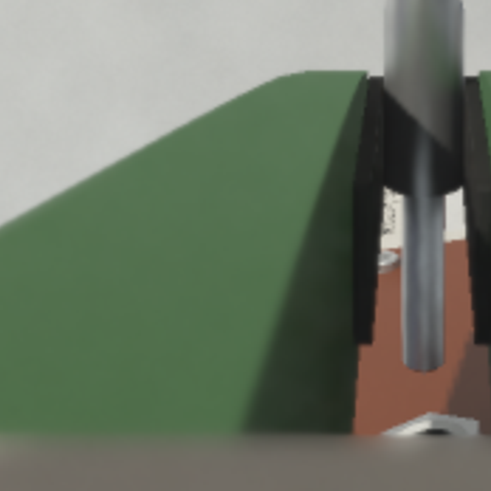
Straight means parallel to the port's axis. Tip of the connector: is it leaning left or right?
Left.
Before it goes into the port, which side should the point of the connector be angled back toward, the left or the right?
It should be angled back toward the right.
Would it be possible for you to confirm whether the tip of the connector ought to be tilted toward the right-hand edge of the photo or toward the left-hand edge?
It ought to be tilted toward the right-hand edge.
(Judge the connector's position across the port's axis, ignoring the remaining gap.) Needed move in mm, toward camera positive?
5 mm
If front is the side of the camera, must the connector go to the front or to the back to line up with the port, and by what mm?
To the front, 5 mm.
